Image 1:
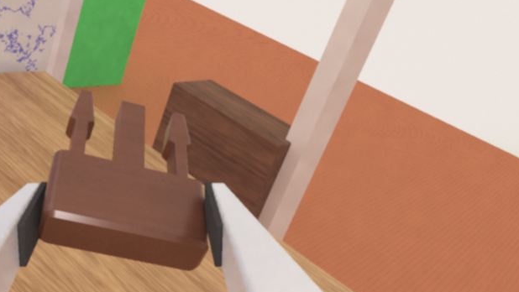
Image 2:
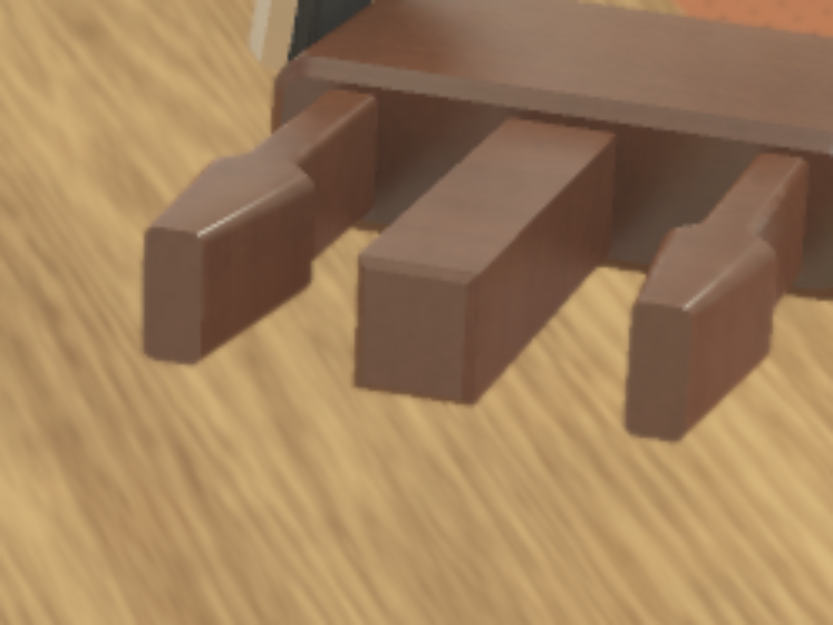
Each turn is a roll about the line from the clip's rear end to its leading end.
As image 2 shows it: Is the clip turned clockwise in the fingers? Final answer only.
No
